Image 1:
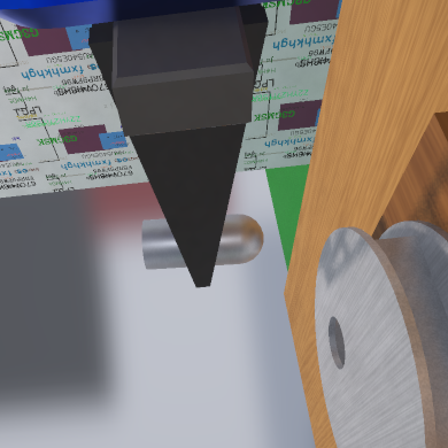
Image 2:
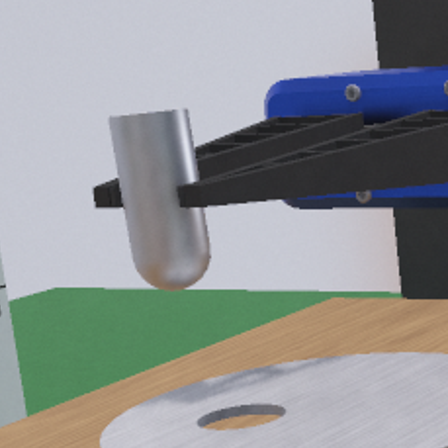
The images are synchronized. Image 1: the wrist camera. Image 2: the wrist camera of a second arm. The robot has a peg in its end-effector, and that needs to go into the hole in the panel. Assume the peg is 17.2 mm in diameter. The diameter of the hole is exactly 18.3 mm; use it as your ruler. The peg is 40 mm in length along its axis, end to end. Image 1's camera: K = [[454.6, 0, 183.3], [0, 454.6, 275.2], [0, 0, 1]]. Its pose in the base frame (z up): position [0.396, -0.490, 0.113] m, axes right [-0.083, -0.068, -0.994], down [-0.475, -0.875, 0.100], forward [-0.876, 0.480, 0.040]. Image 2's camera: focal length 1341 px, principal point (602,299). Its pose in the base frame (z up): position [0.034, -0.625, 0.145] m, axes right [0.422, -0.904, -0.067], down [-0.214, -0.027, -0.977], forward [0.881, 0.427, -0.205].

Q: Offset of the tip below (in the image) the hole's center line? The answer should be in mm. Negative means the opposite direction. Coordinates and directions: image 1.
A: -38.4
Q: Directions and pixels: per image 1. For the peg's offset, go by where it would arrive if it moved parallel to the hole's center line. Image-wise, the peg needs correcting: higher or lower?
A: Lower
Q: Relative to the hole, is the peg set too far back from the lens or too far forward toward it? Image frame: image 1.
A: Too far forward toward the lens, 4.9 mm.
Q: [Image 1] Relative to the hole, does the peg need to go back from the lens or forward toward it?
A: Back from the lens, 4.9 mm.
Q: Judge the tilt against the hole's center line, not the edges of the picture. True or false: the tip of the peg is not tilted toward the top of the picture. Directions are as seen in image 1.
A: True
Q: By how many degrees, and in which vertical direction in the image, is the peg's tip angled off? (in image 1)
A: 2° down
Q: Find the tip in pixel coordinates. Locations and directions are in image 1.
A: (263,237)
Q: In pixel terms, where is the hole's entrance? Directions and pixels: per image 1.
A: (336,342)
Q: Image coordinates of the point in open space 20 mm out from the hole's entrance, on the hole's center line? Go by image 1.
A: (278,348)
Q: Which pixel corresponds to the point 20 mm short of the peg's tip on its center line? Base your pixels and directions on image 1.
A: (204,241)
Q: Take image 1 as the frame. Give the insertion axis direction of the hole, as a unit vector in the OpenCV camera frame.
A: [0.99, -0.10, -0.04]
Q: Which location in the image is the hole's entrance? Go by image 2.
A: (241,416)
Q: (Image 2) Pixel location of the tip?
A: (177,289)
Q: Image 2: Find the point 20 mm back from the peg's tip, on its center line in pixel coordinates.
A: (163,203)
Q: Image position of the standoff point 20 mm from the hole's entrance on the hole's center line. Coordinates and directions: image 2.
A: (229,323)
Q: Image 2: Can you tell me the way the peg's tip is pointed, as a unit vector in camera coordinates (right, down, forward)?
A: [0.11, 0.98, 0.18]
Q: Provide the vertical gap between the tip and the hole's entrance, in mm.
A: 21.8
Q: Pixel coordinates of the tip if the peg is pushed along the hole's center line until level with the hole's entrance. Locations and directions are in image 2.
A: (190,381)
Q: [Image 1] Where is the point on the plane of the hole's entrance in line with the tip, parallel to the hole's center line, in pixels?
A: (327,230)
